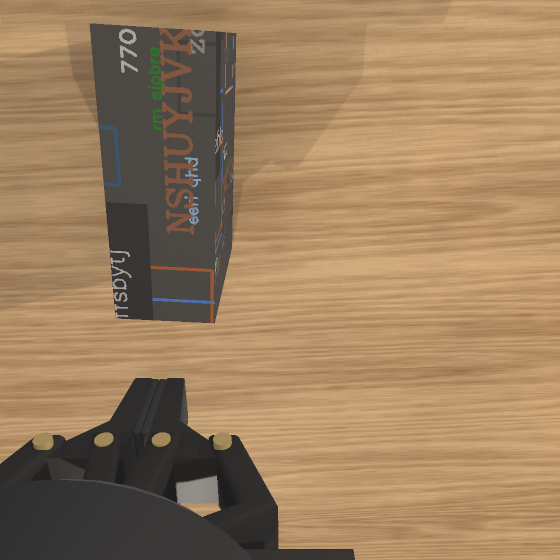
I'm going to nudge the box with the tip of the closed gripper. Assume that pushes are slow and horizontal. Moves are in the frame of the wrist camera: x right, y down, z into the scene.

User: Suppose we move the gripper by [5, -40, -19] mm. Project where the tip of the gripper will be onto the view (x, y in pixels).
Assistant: [164, 264]

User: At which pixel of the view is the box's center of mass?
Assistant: [180, 165]

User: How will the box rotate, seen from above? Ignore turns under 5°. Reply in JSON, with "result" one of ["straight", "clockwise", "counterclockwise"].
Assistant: {"result": "straight"}

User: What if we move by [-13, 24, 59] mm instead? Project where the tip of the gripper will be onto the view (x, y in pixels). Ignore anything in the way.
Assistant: [163, 424]
